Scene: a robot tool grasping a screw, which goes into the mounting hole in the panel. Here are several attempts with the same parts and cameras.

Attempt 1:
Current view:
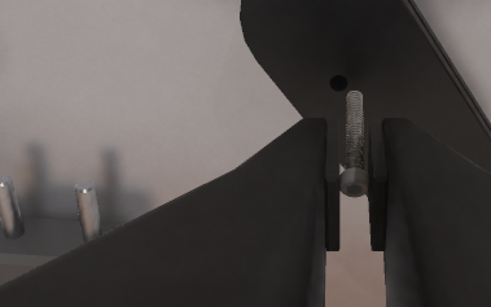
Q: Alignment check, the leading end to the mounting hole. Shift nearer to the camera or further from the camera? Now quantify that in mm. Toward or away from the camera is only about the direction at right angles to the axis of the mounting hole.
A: Nearer, 1 mm
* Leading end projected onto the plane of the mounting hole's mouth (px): (354, 86)

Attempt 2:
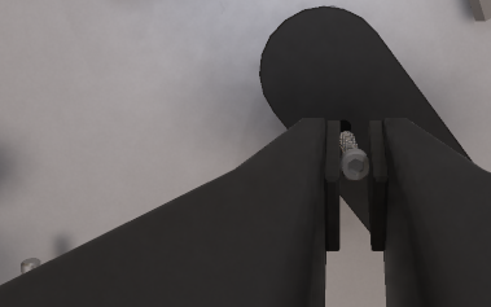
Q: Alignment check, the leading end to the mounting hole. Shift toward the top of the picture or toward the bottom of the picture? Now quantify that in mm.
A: Down, 1 mm
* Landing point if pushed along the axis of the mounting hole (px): (343, 122)

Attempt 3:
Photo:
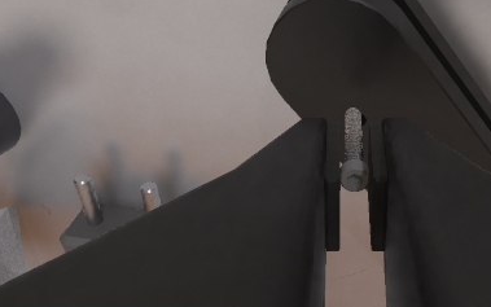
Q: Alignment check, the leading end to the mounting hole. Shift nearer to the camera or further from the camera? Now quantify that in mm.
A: Further, 5 mm
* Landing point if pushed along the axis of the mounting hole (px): (357, 96)

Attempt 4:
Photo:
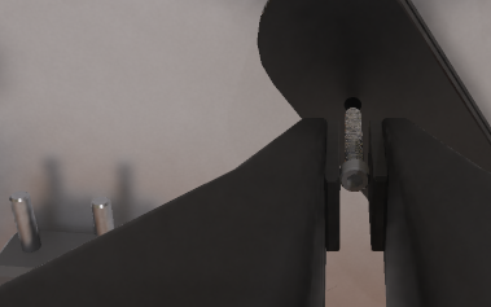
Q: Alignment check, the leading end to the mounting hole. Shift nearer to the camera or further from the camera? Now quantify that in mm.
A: 0 mm
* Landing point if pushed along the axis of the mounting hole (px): (352, 104)

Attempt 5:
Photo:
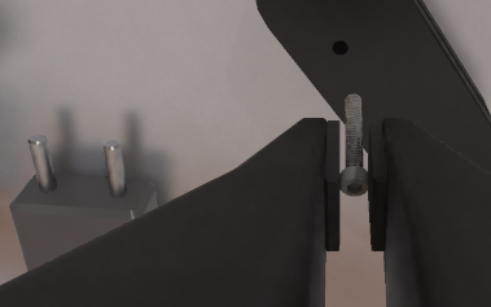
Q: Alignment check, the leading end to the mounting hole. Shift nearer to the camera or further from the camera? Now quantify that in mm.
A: Nearer, 1 mm
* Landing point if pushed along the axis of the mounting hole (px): (352, 52)

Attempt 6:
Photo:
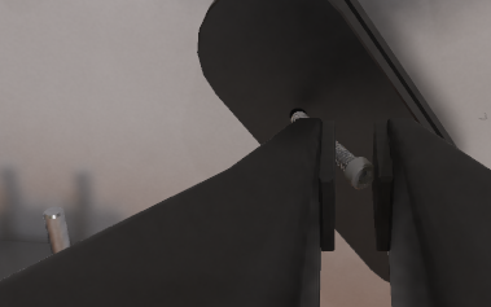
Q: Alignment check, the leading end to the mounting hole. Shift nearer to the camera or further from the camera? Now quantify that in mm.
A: Further, 1 mm
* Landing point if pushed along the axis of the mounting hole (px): (298, 109)

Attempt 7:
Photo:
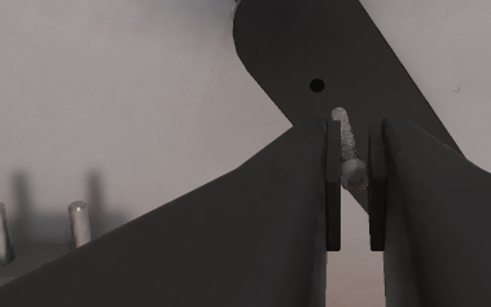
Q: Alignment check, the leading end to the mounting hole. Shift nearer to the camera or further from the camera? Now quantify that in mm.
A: Further, 2 mm
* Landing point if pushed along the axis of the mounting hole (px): (324, 74)

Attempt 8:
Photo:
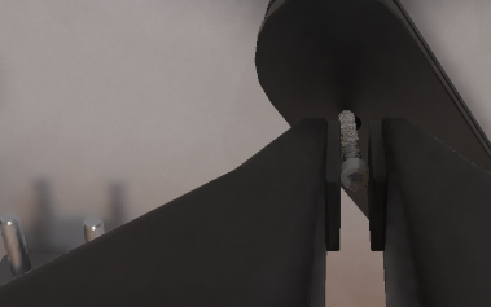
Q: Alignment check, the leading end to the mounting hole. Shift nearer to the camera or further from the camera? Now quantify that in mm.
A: Further, 2 mm
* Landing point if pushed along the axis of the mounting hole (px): (346, 116)
